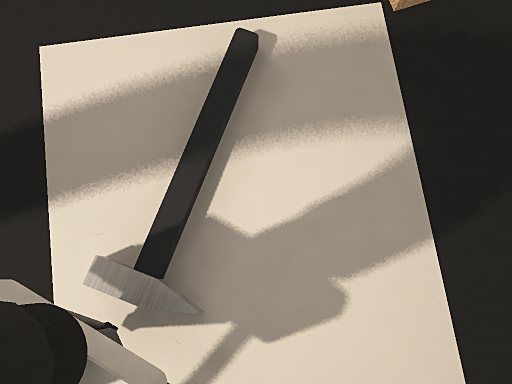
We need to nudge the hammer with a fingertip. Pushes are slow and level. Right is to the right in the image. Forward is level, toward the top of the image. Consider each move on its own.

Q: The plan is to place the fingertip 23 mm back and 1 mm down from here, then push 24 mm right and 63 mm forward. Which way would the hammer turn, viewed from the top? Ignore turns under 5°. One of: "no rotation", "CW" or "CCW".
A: no rotation

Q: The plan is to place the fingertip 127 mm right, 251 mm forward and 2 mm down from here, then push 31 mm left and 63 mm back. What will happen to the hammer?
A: It slides along with almost no turn.
